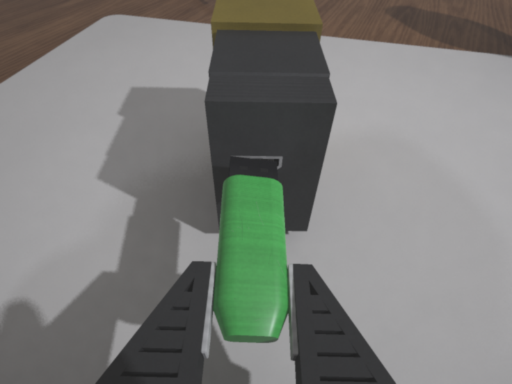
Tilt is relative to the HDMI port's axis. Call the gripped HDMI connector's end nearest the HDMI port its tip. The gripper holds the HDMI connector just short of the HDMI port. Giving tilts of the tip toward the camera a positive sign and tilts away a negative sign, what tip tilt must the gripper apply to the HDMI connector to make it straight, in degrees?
-7°
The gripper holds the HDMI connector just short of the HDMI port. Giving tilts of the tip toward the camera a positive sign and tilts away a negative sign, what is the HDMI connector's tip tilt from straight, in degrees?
+7°
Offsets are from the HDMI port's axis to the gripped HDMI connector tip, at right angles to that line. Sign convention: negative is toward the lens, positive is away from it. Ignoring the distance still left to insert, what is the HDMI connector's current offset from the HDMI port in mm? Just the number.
-3.8
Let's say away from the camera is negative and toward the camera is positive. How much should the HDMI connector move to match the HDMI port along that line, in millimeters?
-3.8 mm
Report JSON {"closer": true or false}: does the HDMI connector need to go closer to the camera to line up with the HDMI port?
{"closer": false}
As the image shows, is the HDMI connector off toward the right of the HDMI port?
No
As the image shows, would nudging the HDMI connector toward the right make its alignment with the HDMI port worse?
No
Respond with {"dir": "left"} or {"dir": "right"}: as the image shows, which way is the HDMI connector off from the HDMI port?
{"dir": "left"}
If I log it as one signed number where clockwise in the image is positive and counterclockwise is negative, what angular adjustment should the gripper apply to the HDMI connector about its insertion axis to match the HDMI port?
-9°
